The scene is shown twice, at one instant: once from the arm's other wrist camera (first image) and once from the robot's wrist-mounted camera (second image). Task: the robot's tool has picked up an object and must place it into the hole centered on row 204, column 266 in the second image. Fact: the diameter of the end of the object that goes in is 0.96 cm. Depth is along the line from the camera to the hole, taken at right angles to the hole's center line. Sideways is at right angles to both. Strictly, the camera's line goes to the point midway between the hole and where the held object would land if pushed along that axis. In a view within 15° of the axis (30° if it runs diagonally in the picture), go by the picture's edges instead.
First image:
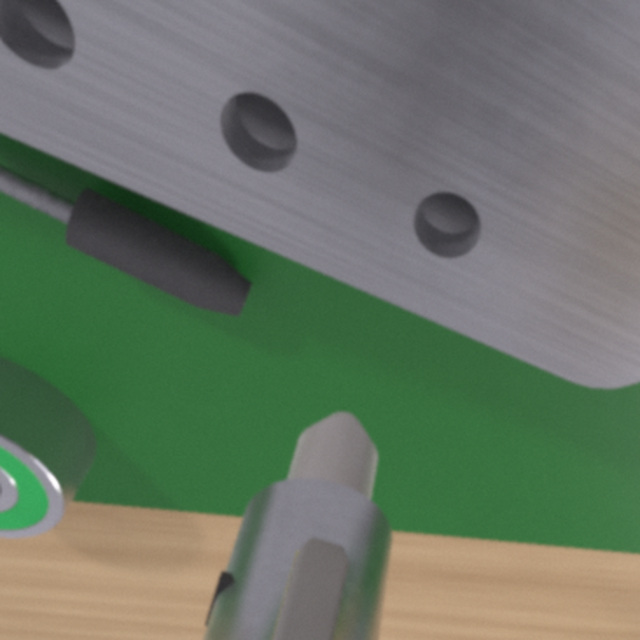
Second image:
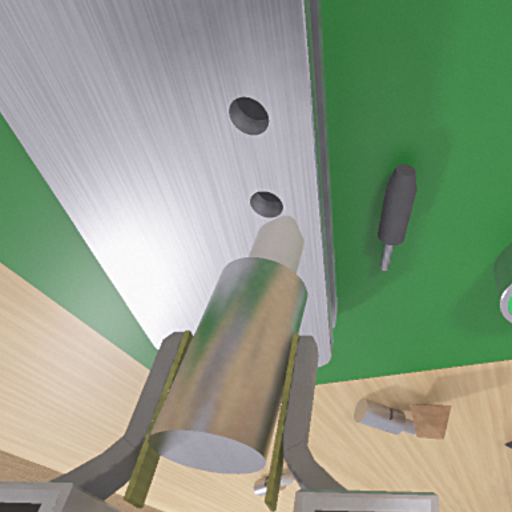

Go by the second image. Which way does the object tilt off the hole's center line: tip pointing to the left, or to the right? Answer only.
right
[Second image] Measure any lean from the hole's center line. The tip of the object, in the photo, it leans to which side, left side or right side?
right
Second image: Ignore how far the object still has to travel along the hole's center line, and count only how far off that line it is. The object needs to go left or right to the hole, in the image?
Left
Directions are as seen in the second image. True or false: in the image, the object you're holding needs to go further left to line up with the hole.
True
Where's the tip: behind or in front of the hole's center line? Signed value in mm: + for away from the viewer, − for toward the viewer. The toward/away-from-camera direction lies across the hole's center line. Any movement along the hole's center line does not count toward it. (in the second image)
-24.8
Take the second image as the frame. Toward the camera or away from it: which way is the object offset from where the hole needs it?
Toward
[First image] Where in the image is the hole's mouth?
(259, 133)
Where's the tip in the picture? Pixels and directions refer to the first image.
(344, 424)
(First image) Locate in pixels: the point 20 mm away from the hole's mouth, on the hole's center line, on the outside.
(216, 204)
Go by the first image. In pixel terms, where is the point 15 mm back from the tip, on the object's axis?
(325, 506)
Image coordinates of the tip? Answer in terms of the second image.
(287, 222)
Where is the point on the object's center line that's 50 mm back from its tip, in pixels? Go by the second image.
(208, 453)
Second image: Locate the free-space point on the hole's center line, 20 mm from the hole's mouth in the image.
(252, 251)
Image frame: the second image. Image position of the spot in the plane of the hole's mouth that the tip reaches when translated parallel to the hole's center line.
(307, 141)
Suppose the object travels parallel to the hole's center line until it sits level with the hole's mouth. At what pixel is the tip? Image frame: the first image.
(379, 288)
